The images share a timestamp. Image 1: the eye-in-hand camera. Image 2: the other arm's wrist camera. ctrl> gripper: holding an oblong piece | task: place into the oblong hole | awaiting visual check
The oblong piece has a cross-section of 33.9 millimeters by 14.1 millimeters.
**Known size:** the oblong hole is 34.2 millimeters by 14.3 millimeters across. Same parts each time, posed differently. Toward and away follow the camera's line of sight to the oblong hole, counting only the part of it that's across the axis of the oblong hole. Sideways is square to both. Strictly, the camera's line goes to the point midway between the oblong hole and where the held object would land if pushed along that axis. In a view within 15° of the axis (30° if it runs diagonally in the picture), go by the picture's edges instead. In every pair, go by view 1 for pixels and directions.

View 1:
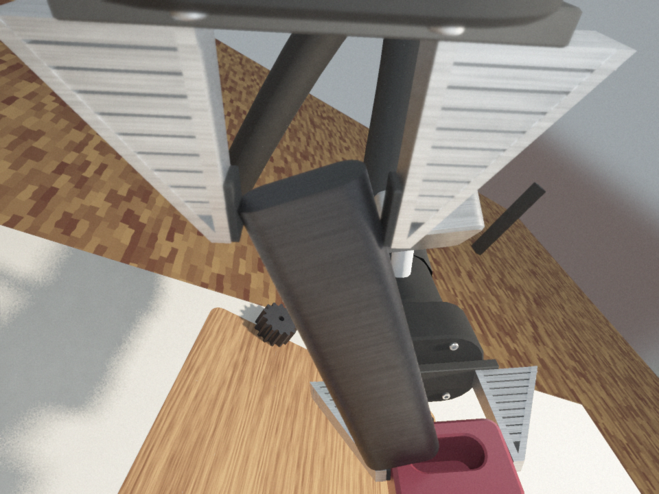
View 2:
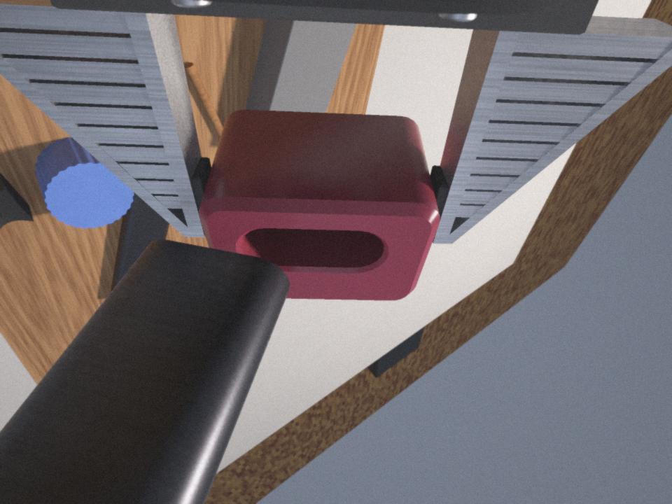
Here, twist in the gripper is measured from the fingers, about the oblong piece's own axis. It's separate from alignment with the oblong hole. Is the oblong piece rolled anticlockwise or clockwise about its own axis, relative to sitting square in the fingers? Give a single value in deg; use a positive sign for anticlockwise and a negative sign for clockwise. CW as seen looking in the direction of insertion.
+3
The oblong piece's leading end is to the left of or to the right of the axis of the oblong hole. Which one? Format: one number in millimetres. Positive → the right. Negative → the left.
-19
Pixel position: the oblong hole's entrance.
(446, 452)
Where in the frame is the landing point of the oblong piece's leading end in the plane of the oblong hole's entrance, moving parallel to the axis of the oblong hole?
(399, 455)
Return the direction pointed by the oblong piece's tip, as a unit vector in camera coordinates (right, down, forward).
[0.29, 0.78, 0.56]

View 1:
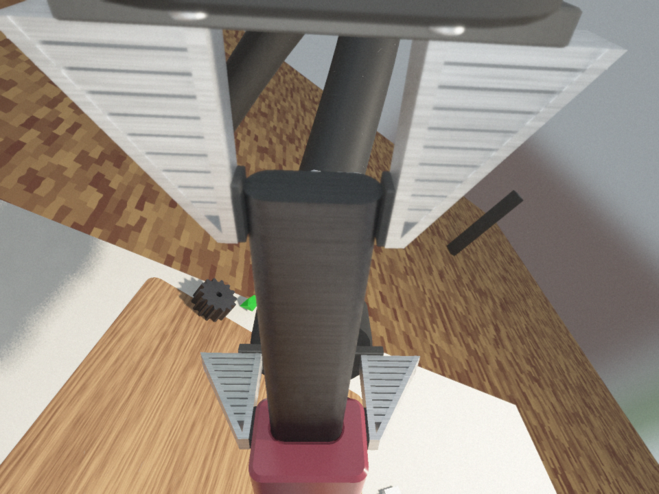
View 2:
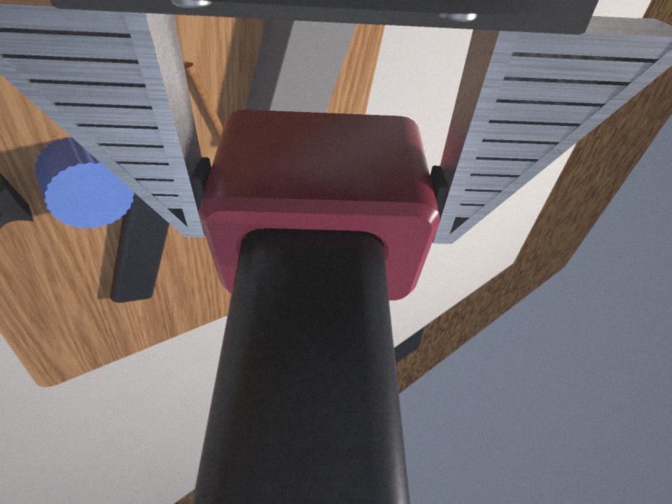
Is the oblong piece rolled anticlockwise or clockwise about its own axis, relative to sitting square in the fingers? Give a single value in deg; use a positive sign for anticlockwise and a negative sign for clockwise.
0
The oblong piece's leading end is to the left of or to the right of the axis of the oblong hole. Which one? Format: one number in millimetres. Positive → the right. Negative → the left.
0
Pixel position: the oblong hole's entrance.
(306, 426)
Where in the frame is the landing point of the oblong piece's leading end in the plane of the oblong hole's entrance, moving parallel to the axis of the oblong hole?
(306, 426)
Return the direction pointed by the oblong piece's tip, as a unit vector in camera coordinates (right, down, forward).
[-0.05, 0.74, 0.67]

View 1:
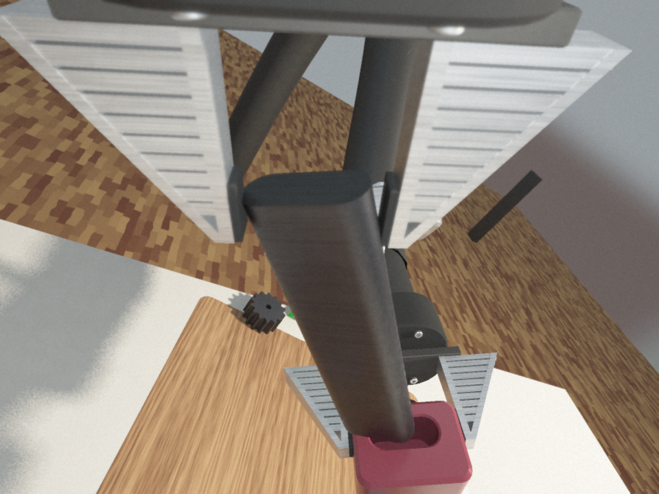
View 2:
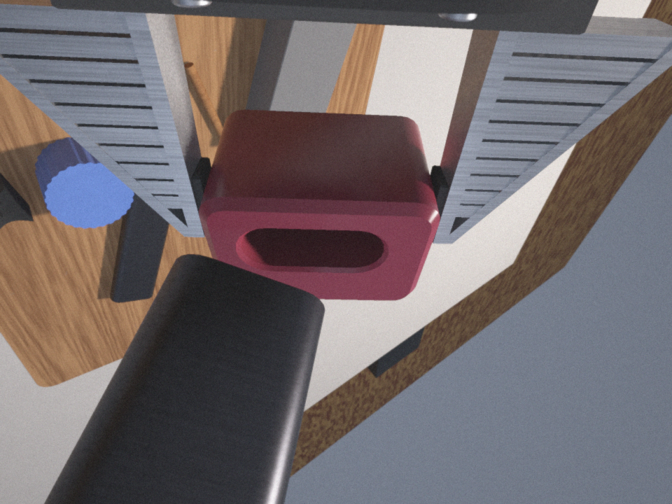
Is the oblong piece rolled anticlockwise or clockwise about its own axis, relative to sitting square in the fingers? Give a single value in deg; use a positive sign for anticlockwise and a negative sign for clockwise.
-16
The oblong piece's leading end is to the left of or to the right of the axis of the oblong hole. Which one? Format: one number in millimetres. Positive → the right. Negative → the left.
-13
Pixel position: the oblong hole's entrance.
(403, 431)
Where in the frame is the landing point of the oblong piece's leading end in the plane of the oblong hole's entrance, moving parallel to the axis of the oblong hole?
(377, 433)
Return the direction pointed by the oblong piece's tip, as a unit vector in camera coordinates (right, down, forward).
[0.22, 0.73, 0.65]
